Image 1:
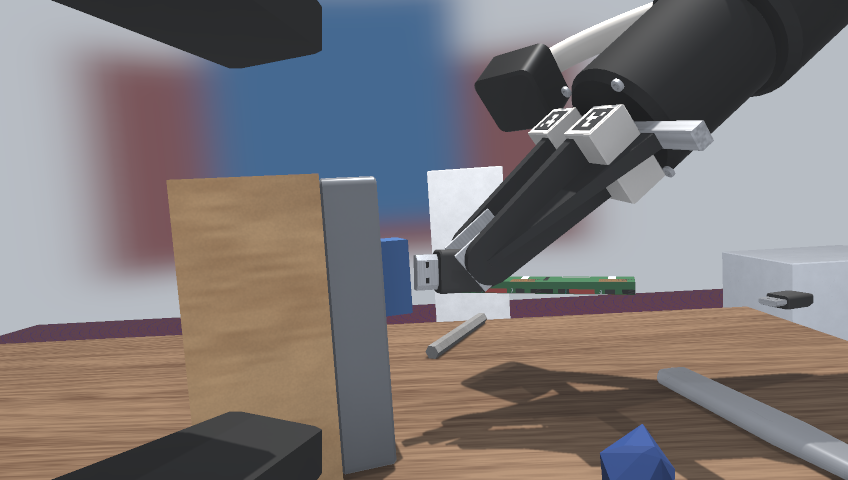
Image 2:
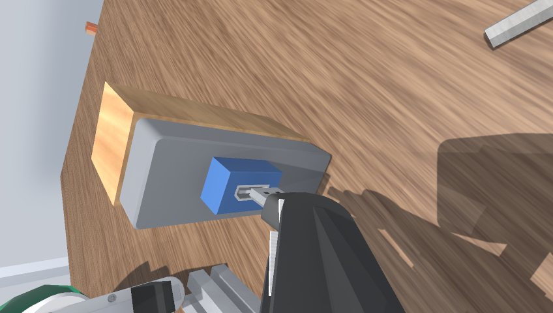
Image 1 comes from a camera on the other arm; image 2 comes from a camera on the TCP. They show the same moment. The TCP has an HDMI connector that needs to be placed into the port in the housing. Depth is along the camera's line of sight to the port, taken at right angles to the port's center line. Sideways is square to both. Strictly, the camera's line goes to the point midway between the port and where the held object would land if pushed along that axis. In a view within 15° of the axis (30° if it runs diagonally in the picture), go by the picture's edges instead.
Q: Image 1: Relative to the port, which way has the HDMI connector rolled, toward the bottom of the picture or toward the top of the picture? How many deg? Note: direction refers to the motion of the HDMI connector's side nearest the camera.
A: Up, 2 deg
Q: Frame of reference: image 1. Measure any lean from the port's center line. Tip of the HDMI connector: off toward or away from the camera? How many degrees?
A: Toward, 3°
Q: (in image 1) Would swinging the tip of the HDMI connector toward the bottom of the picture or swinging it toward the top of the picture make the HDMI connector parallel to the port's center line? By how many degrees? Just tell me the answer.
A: Down, 3 deg
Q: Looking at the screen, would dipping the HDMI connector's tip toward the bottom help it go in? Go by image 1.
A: Yes
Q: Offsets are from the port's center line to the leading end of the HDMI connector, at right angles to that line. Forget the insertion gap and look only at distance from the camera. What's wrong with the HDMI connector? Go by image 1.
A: Too far from the camera.
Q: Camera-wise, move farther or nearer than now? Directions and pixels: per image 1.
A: Nearer
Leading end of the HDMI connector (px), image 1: (415, 272)
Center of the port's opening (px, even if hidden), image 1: (404, 273)
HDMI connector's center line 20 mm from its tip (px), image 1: (462, 270)
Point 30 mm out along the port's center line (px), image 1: (477, 265)
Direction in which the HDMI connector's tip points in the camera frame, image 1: [-0.95, 0.03, -0.32]
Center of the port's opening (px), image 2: (251, 192)
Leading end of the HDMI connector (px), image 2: (262, 192)
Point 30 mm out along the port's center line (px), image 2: (306, 240)
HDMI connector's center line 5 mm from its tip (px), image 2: (271, 199)
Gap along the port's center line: 4.8 mm
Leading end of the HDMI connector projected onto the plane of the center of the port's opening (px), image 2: (255, 186)
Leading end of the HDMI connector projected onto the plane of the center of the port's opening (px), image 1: (403, 274)
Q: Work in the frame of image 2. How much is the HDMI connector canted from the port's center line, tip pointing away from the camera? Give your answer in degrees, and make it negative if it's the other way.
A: -1
